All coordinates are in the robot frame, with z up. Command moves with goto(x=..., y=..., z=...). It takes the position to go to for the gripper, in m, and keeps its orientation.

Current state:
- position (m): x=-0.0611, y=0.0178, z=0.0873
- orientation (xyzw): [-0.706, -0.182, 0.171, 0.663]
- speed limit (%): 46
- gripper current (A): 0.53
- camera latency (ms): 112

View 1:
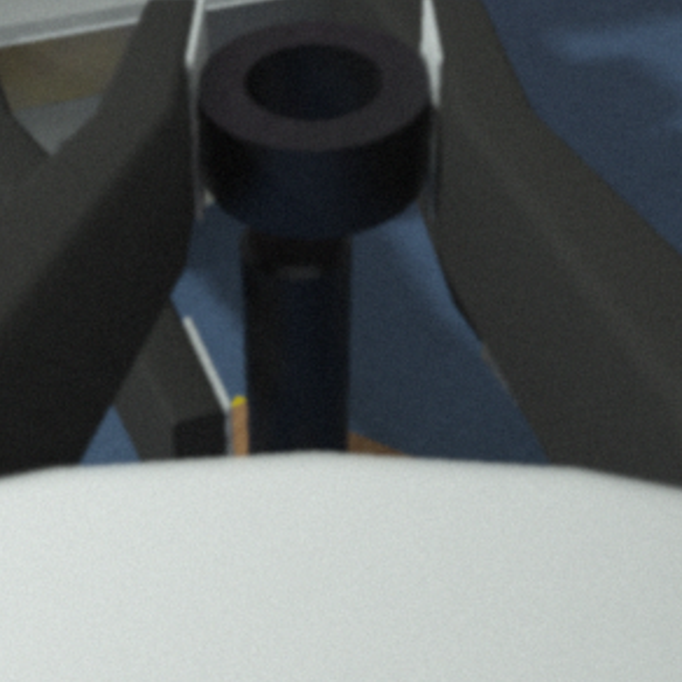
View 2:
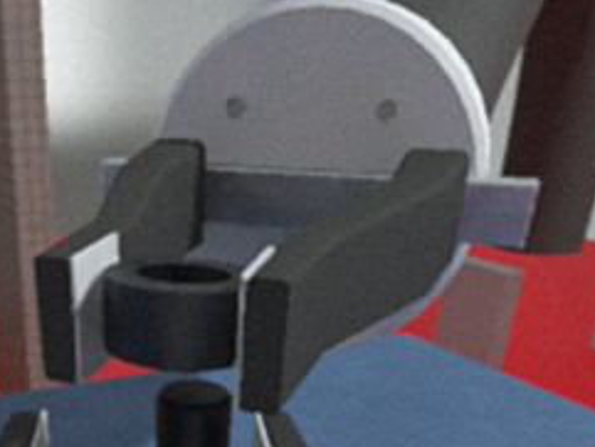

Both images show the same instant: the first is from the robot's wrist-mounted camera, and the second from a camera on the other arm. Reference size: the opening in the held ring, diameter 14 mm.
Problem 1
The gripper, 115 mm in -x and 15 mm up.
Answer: goto(x=-0.1761, y=0.0178, z=0.1023)
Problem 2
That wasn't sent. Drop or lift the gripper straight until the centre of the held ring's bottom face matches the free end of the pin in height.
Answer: goto(x=-0.0611, y=0.0178, z=0.0799)
